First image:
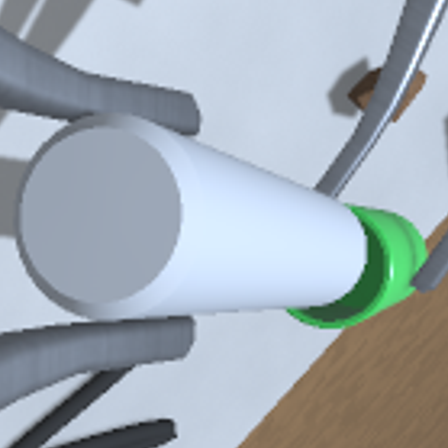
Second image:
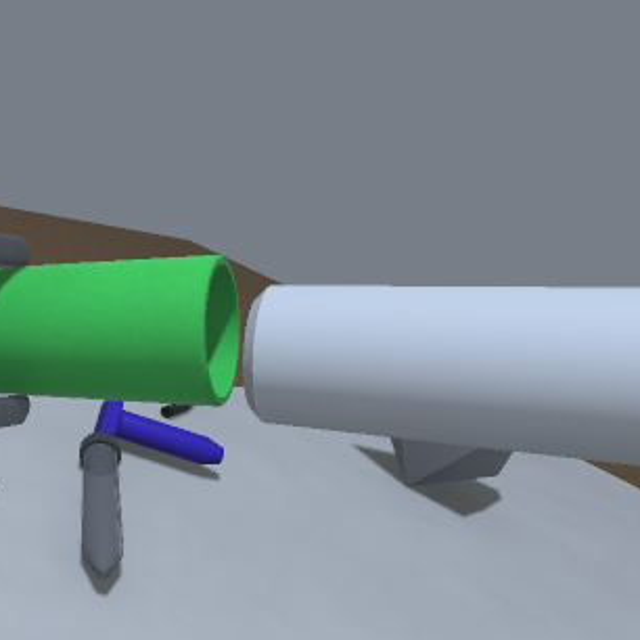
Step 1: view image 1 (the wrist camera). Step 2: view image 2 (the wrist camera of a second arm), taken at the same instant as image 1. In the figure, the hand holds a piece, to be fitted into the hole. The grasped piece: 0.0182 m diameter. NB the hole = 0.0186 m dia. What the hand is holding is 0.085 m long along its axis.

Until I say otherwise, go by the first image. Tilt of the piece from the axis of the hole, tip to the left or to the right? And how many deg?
right, 1.2 degrees
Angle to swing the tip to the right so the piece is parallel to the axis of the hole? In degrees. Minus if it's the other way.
-1.2
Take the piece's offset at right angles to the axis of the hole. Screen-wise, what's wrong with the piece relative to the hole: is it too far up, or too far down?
It's too far up on the screen.
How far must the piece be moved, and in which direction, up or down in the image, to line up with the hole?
2.6 mm down
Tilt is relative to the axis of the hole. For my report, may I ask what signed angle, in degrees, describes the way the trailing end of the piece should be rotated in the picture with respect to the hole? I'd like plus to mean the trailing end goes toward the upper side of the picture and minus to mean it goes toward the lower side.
-2.8°
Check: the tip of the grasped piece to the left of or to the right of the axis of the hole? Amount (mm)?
left, 1.9 mm
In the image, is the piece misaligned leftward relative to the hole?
Yes
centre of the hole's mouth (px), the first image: (328, 265)
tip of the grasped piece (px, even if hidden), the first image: (311, 250)
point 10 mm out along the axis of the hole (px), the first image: (316, 267)
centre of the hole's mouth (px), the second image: (223, 330)
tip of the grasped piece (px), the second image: (257, 353)
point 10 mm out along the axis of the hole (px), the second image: (302, 330)
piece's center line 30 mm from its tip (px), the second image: (548, 370)
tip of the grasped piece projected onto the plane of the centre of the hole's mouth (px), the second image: (221, 352)
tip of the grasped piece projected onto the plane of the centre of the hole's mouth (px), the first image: (316, 249)
